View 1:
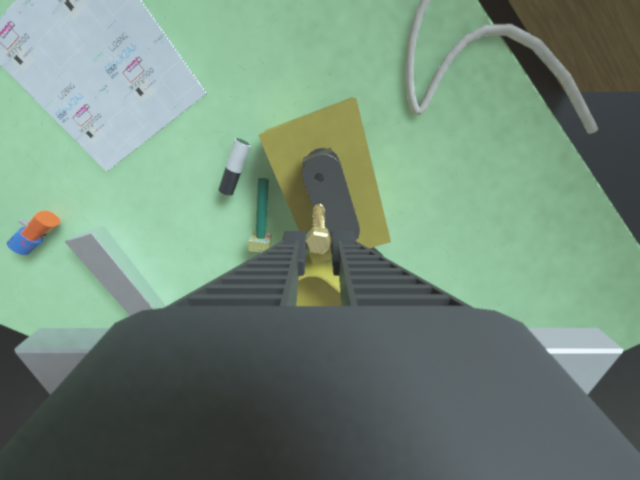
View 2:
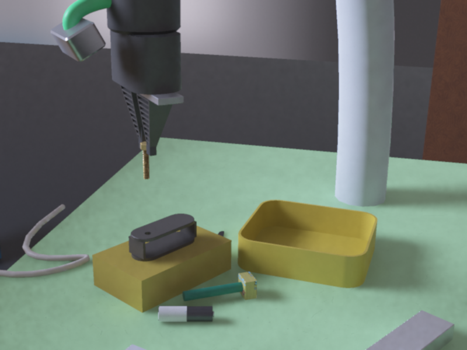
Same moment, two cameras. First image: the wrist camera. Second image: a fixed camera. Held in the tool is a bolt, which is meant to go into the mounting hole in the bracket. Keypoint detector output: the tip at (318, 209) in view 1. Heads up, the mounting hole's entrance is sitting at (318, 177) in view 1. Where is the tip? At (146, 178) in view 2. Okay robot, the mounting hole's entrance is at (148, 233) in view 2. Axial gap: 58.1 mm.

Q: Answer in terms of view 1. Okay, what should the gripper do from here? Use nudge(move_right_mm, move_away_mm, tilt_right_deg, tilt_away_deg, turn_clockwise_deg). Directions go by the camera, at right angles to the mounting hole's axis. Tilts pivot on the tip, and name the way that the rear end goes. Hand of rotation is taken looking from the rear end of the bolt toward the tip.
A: nudge(0.0, 0.0, 0, 0, 0)
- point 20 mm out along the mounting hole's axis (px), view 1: (318, 186)
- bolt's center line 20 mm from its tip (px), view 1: (318, 226)
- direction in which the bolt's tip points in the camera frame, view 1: [0.00, -0.48, 0.88]
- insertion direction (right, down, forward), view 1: [0.00, -0.48, 0.88]
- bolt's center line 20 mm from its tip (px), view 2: (146, 158)
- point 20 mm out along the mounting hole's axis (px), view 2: (147, 214)
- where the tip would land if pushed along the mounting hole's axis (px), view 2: (148, 233)
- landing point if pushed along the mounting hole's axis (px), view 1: (318, 177)
